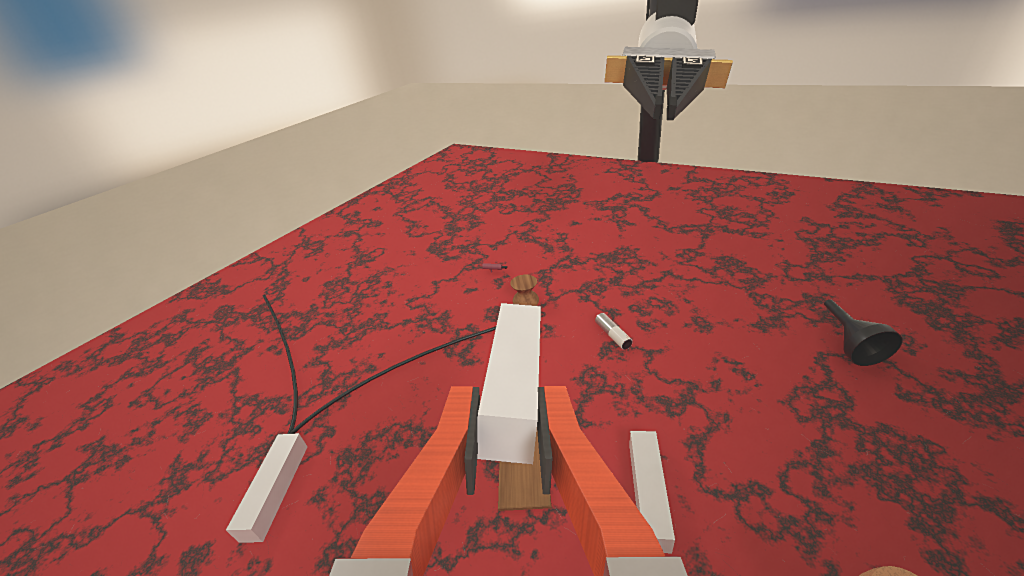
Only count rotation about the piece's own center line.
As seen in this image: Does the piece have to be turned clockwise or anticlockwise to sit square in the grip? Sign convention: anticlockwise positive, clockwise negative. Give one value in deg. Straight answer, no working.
3
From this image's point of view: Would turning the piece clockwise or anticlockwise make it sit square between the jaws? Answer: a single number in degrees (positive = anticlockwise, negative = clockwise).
3
